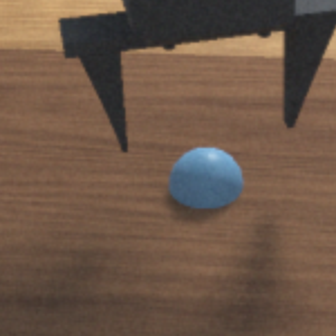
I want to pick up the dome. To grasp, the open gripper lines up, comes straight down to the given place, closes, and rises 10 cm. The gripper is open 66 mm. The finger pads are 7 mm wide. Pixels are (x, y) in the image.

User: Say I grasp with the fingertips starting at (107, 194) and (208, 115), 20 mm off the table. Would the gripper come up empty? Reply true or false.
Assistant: true
